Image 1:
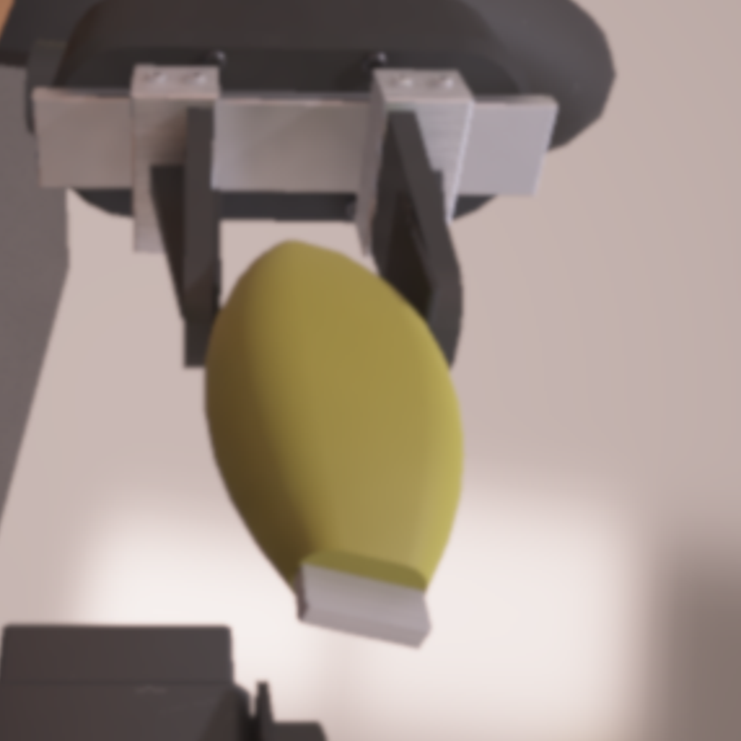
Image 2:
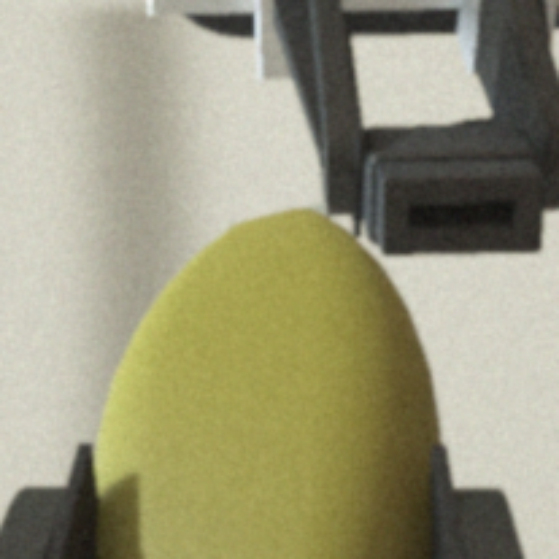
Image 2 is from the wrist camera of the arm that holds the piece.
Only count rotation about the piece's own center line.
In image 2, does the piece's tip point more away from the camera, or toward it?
Away
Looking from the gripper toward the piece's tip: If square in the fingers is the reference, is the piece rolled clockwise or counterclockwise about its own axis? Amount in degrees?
Counterclockwise, 16 degrees
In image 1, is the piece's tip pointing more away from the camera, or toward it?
Toward
